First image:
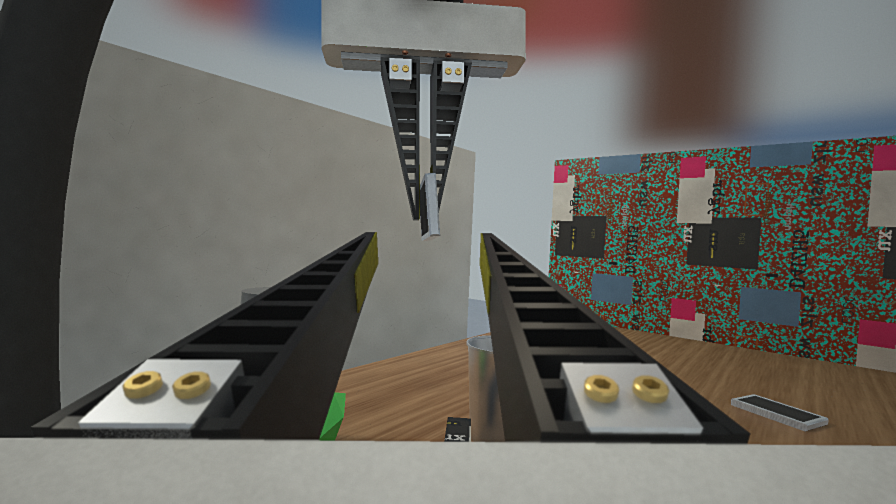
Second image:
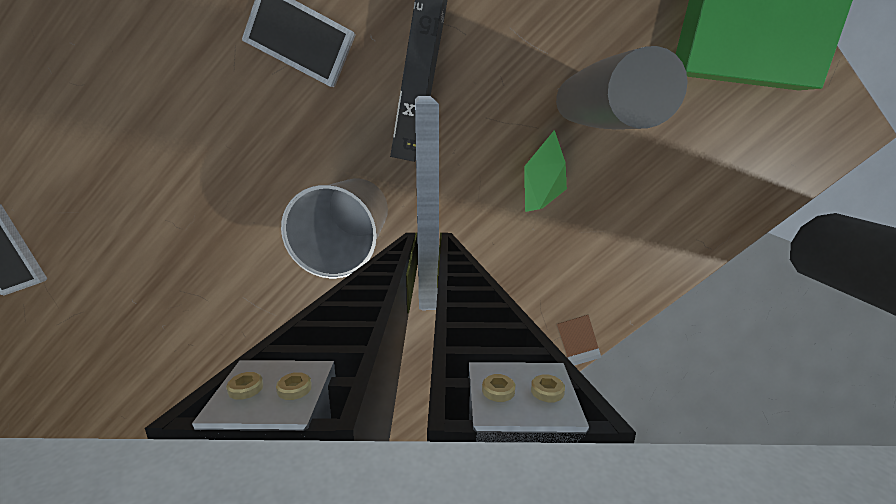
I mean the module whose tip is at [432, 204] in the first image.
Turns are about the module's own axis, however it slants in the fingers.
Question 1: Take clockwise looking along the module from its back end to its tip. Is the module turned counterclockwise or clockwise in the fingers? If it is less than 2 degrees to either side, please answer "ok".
clockwise
